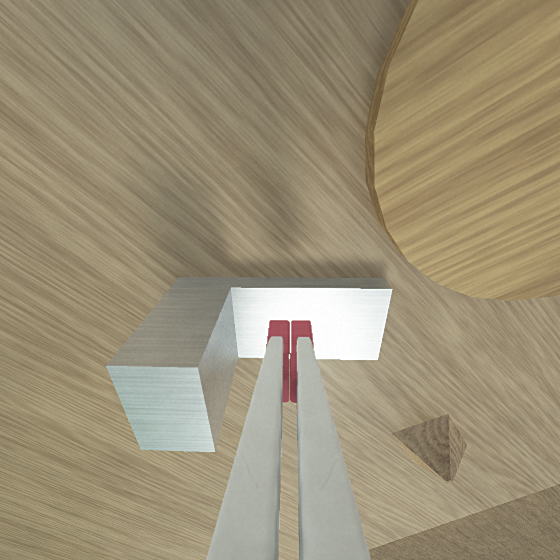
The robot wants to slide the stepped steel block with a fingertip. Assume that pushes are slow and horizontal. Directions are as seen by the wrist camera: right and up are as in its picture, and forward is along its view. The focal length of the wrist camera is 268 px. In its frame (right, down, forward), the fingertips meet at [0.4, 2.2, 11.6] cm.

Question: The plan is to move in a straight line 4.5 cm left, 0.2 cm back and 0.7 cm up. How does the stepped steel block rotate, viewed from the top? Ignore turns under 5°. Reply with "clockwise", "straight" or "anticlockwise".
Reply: anticlockwise
